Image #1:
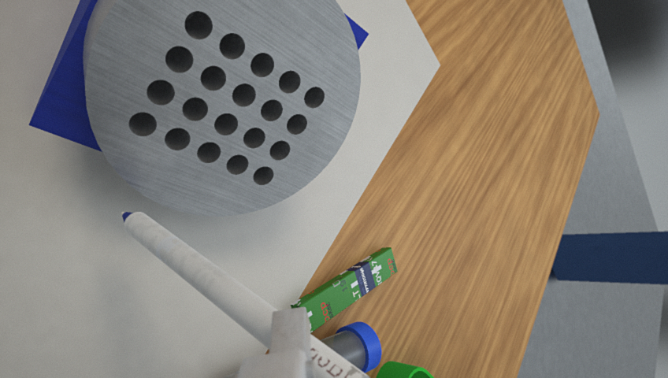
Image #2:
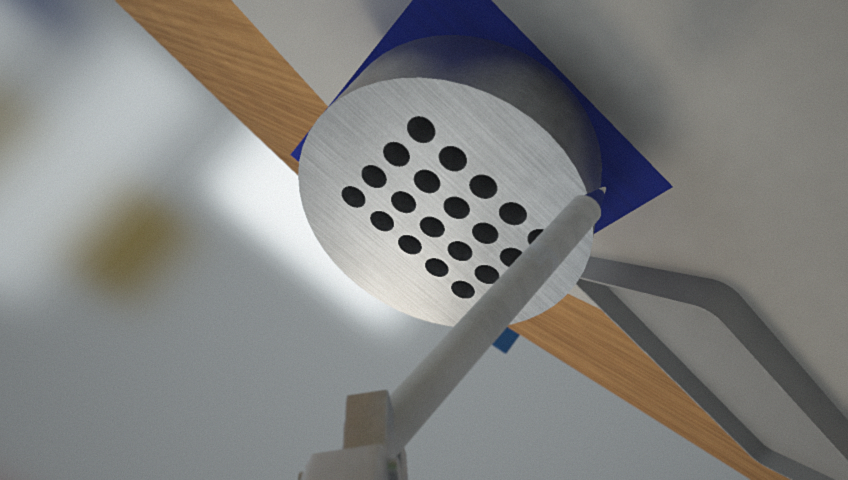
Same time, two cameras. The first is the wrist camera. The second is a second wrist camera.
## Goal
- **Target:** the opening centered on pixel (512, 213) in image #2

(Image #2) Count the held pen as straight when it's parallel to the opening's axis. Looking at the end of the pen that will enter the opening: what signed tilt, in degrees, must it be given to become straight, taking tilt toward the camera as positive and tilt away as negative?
-5°
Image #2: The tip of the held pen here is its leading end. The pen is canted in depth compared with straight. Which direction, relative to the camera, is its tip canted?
Toward the camera
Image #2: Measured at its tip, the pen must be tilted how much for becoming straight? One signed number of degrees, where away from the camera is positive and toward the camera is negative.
+5°
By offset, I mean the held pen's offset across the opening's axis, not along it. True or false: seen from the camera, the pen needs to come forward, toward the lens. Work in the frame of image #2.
False
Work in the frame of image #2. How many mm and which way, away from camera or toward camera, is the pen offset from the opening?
25.7 mm toward the camera.
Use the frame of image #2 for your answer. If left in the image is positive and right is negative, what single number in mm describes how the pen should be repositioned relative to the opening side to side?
+28.8 mm
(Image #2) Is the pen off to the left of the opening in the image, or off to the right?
It's off to the right.
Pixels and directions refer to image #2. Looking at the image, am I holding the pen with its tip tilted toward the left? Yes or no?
No
